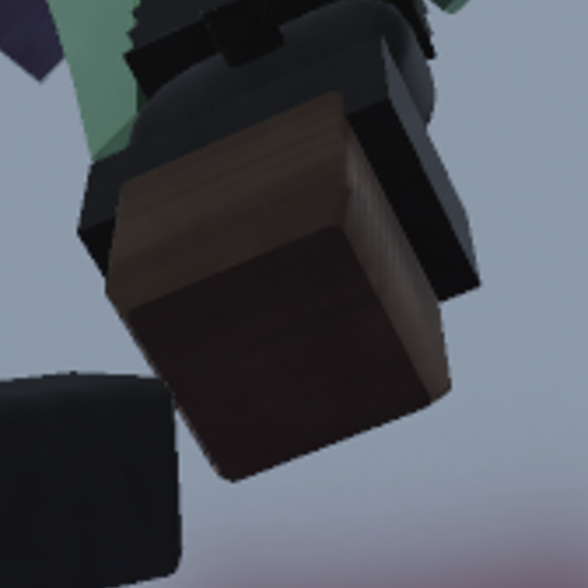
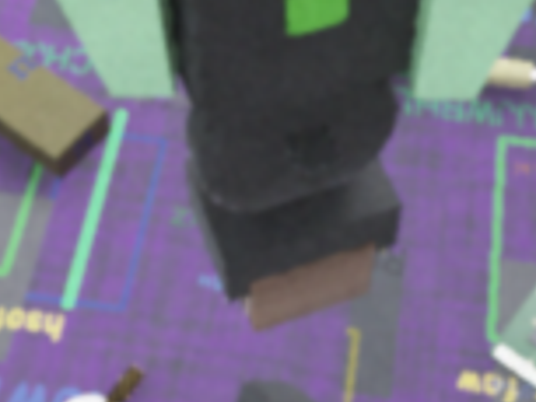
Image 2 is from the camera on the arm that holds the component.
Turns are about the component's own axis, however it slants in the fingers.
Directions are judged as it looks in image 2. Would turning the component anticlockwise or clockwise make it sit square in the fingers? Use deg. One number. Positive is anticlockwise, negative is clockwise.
-21
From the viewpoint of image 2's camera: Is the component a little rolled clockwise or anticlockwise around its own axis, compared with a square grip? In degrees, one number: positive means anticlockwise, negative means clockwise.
21
